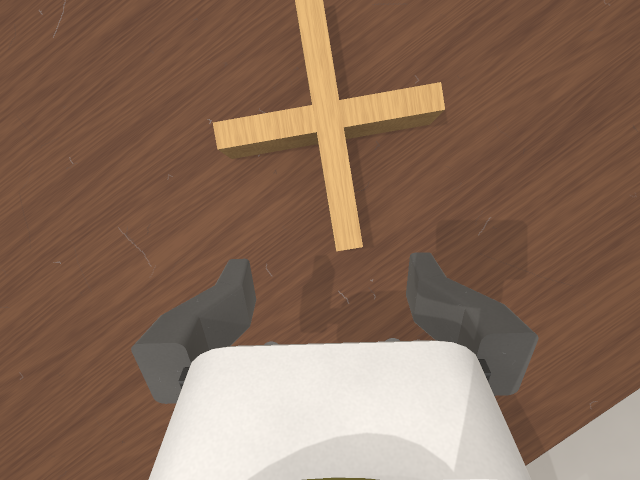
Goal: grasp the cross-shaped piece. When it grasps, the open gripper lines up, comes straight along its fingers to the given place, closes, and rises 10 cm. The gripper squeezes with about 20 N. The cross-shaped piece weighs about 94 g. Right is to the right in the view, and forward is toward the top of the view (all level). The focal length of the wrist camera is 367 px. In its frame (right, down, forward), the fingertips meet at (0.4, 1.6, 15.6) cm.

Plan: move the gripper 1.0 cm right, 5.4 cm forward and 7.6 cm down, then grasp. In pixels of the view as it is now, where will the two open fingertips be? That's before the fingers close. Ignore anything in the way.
(293, 177) and (399, 172)

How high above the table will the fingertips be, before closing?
2.7 cm

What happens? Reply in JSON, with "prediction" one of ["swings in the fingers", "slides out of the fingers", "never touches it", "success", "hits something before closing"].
{"prediction": "success"}

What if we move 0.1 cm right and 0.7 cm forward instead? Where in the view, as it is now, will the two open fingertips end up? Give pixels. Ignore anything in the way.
(255, 264) and (410, 259)

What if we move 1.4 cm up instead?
(245, 286) and (415, 281)

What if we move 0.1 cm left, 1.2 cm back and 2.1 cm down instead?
(260, 298) and (396, 294)

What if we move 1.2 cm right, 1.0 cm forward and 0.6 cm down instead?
(283, 255) and (433, 250)

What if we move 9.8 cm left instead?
(30, 280) and (180, 275)

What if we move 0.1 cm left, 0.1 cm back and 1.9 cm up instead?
(240, 291) and (416, 285)
